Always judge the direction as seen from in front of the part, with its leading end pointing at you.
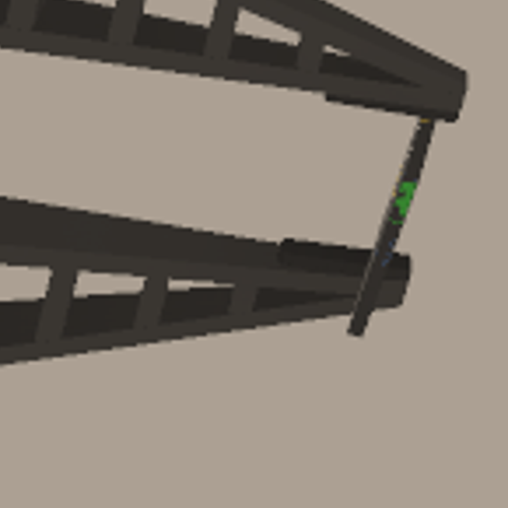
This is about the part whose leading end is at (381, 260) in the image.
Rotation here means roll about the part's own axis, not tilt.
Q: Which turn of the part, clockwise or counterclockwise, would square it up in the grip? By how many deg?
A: 3 deg counterclockwise

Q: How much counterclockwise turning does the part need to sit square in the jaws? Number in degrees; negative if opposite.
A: +3
